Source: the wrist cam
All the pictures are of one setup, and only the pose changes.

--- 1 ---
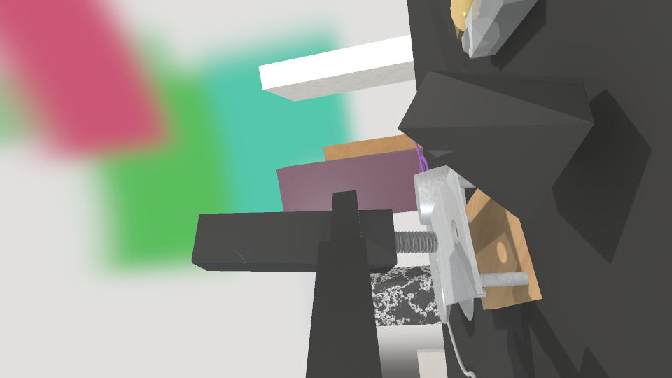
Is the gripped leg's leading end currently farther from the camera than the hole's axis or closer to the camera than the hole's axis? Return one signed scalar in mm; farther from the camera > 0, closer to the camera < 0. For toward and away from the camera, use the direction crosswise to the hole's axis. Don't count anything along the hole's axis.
-1.6
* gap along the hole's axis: 9.5 mm

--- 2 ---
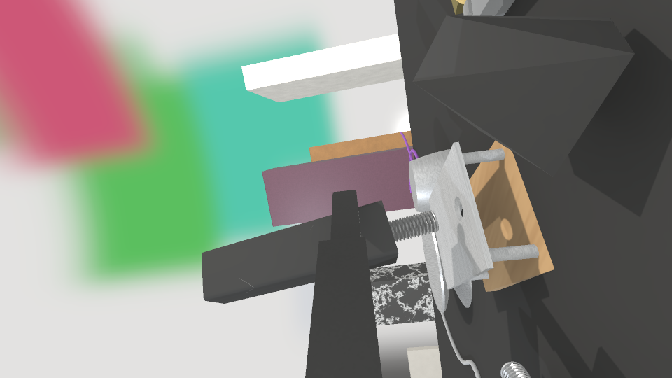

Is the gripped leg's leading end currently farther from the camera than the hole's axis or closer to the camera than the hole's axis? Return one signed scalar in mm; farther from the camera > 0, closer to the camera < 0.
-0.7
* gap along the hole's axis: 11.1 mm

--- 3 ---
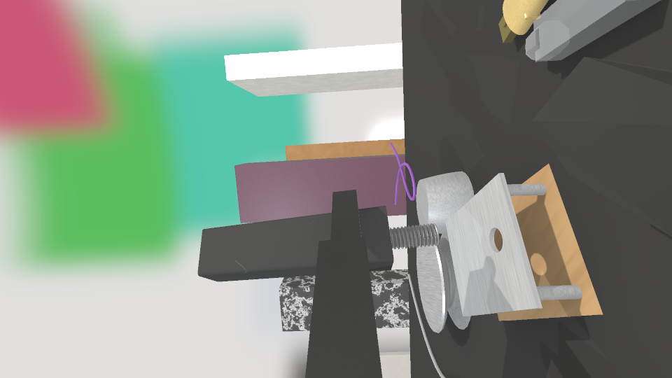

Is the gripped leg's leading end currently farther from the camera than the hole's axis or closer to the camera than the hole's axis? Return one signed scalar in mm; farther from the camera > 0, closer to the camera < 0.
0.6
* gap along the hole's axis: 25.5 mm

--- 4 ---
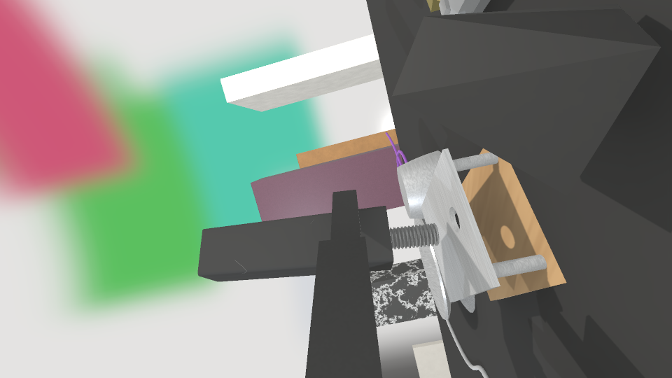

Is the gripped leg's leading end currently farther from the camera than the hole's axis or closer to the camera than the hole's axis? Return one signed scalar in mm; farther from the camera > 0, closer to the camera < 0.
8.9
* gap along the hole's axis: 6.4 mm

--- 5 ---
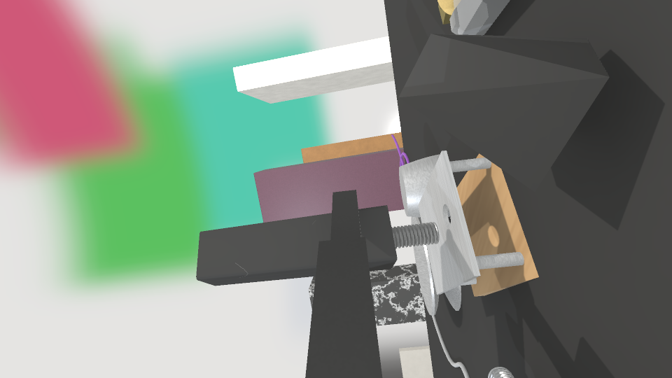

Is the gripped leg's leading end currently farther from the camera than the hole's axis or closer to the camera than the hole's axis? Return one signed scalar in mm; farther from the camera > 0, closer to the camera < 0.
-0.8
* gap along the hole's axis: 6.1 mm

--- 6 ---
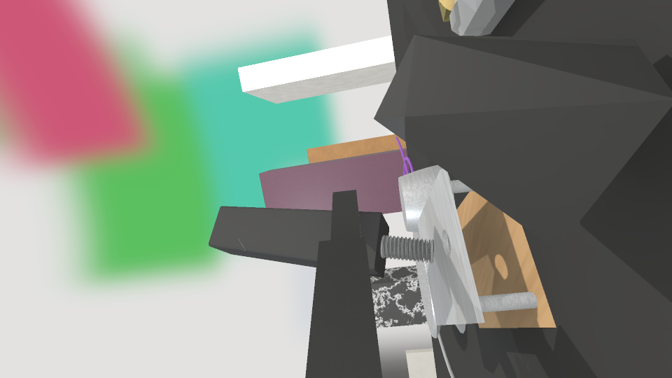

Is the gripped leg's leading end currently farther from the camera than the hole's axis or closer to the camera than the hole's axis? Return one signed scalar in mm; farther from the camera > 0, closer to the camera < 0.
5.5
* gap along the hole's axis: 4.1 mm

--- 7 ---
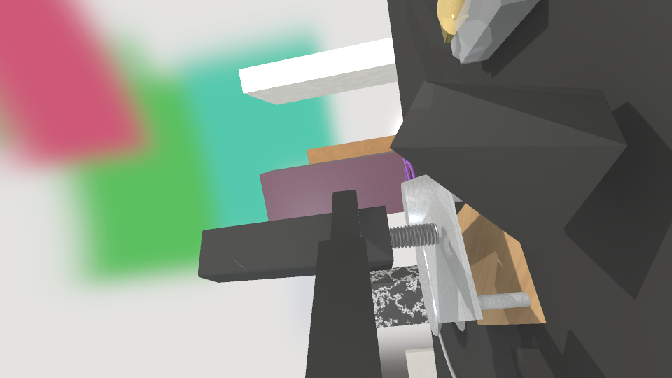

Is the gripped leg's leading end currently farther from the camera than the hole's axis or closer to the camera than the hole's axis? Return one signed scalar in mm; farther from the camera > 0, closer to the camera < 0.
1.9
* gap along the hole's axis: 3.4 mm

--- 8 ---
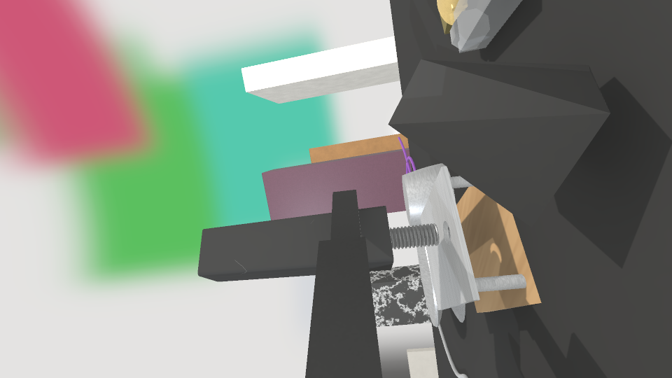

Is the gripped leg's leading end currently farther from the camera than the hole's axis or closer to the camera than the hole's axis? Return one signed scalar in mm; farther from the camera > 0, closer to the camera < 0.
0.0
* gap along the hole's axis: 4.4 mm
